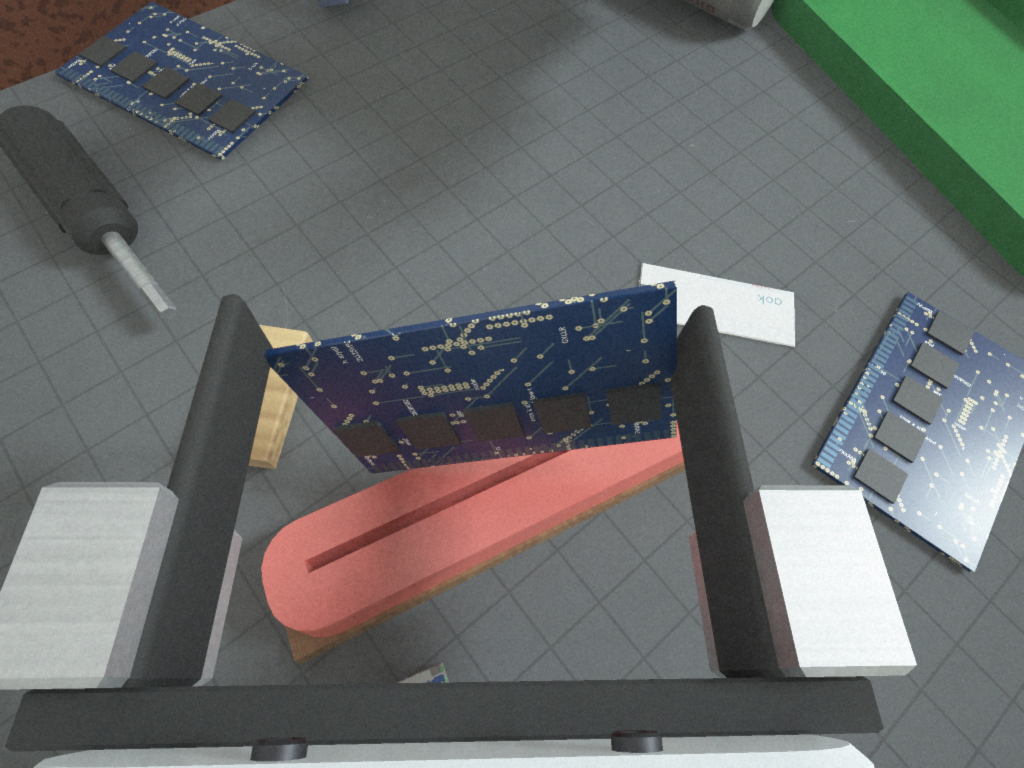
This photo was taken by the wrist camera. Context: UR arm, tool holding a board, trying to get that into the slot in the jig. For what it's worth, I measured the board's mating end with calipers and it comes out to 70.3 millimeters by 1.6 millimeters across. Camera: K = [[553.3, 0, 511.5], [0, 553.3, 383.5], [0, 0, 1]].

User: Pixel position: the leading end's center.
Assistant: [516, 453]
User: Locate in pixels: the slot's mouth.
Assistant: [457, 496]
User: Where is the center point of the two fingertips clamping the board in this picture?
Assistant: [473, 326]
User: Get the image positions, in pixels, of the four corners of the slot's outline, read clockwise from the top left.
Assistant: [305, 560], [587, 429], [593, 439], [308, 573]
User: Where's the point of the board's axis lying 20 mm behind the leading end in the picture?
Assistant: [493, 405]
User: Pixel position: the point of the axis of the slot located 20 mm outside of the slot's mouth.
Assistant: [449, 463]
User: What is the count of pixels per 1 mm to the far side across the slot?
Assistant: 4.1
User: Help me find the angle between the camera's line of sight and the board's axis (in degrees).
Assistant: 31.8
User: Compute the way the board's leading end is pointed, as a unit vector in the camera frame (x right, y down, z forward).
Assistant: [0.23, 0.58, 0.78]
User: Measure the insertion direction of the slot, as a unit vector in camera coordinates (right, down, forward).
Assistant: [0.00, 0.51, 0.86]
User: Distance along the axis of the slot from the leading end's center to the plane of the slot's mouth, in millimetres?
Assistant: 8.2 mm
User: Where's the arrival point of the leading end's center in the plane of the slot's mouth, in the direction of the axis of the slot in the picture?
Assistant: [516, 467]
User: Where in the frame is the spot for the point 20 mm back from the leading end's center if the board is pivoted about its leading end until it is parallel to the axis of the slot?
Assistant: [516, 412]
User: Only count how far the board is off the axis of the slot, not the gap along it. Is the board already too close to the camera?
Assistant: No
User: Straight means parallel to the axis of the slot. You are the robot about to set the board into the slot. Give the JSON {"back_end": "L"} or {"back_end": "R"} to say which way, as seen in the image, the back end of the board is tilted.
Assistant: {"back_end": "L"}
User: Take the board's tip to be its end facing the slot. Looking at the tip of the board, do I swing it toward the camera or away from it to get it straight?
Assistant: Away
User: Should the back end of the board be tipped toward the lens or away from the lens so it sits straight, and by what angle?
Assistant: Toward the lens, 7.4°
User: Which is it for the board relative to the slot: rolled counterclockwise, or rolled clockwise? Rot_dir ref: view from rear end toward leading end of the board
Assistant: Clockwise
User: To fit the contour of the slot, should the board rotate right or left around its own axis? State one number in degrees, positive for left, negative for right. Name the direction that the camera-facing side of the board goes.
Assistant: -25.5
